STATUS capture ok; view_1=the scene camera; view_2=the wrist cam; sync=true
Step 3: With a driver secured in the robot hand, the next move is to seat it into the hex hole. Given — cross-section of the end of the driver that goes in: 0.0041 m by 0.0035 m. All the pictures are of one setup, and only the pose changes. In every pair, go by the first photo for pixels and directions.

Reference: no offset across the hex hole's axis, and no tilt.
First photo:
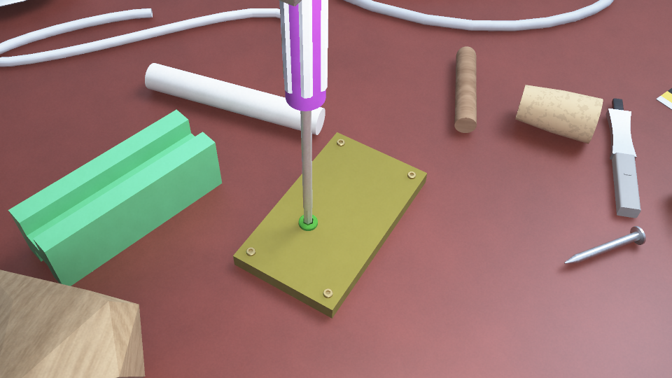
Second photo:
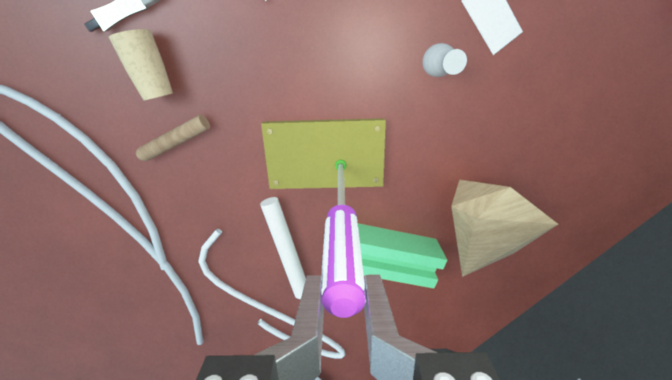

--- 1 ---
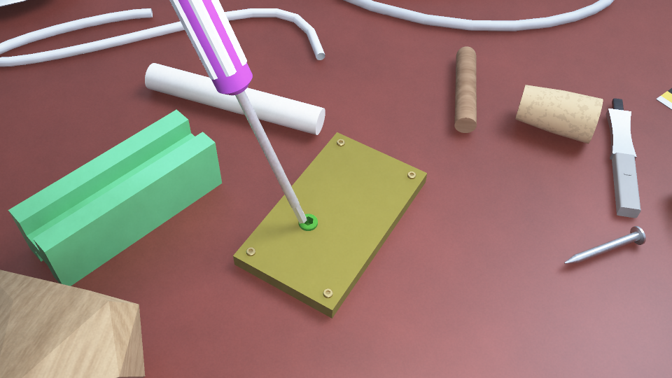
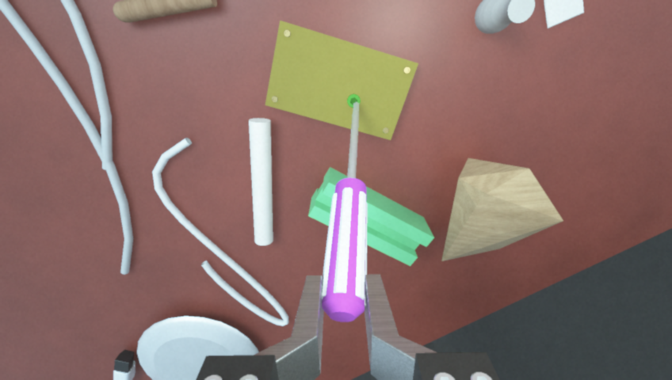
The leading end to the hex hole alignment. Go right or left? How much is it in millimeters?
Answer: 2 mm right
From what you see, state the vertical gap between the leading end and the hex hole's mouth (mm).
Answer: 1

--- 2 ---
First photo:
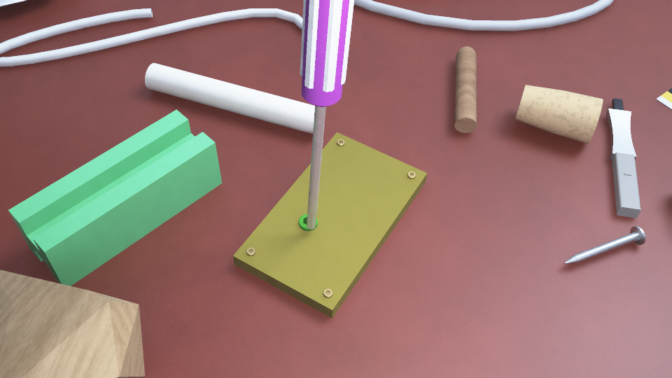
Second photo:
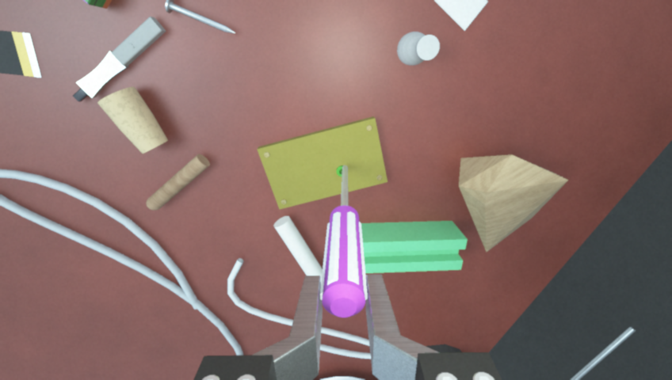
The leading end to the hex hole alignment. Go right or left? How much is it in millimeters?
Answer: 1 mm left
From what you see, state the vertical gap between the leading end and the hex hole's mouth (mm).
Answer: 2

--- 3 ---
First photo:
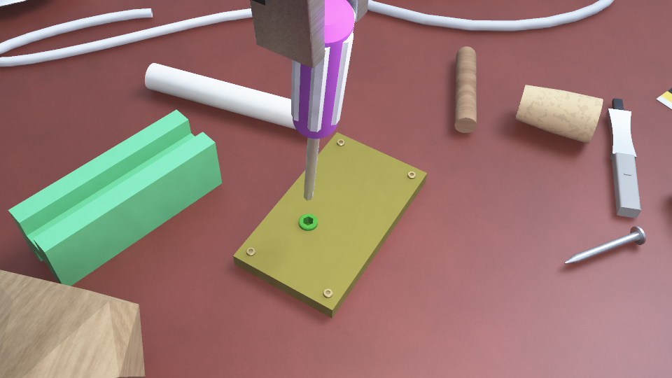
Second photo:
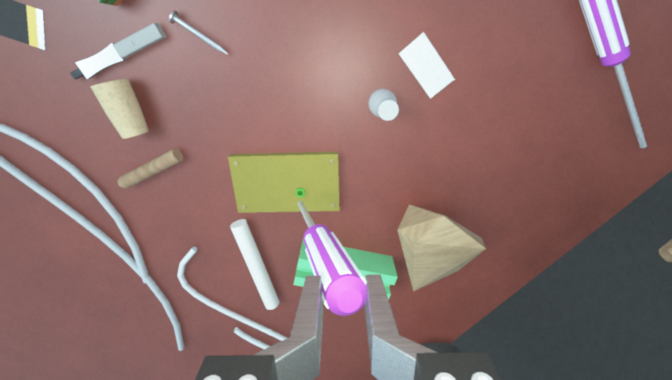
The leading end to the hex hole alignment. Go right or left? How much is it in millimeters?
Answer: 0 mm
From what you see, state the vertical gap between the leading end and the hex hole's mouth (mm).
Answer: 22

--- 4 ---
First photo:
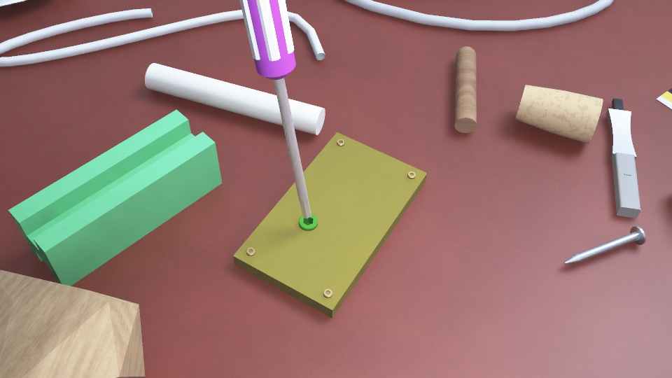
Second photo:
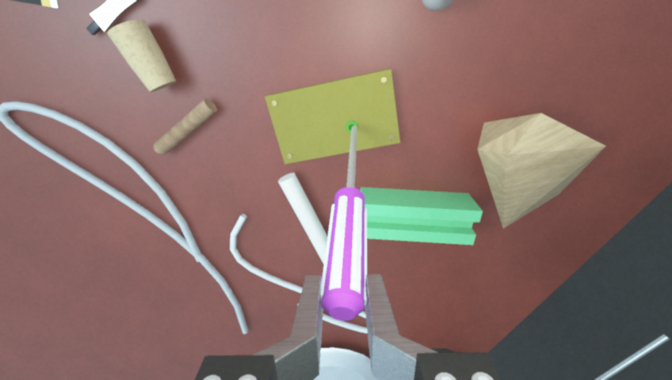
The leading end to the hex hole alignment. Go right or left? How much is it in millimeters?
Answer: 0 mm
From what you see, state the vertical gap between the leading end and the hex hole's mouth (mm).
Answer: 6
